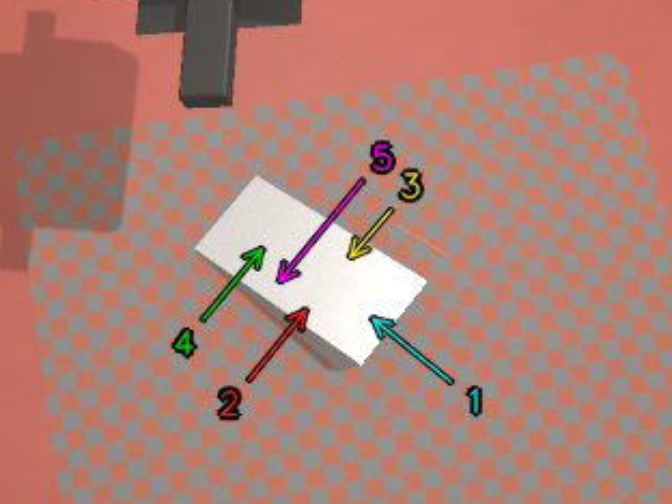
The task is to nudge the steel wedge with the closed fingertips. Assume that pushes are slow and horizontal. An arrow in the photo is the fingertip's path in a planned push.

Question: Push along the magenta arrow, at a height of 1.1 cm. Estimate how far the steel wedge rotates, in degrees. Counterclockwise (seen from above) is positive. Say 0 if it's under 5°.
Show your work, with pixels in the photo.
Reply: The push goes from [362, 180] to [279, 281].
In the photo, it goes mostly down.
The center of mass is at [324, 284].
The push's line passes left of the center of mass.
Pushing down, left of the center of mass, turns it counterclockwise.
Answer: 54
